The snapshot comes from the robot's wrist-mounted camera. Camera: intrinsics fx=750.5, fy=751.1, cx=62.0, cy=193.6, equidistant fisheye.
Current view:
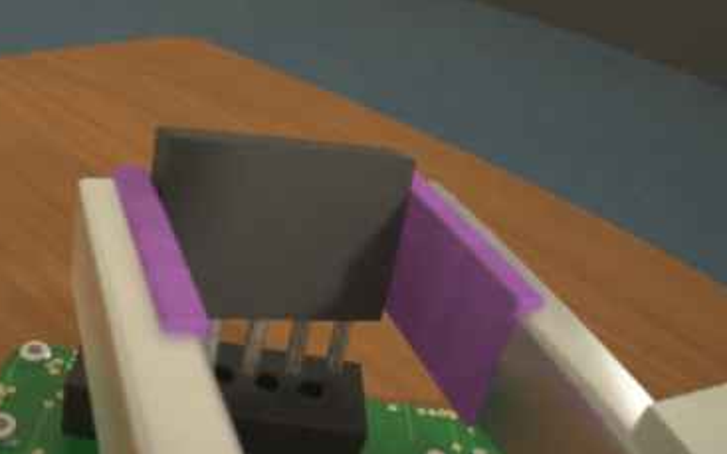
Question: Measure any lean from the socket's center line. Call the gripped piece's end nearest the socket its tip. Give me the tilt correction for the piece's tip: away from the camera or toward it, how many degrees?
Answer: Away from the camera, 12°

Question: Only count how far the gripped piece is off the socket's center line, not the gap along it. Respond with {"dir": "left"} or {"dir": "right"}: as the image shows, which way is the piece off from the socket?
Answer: {"dir": "right"}

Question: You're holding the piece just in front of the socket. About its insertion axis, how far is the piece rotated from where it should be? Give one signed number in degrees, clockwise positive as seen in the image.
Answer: -19°

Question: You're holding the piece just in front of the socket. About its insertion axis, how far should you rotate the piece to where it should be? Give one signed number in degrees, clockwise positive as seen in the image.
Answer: +19°

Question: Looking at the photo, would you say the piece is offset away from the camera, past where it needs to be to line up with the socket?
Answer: No

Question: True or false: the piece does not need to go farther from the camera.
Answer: False

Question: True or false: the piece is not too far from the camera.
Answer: True
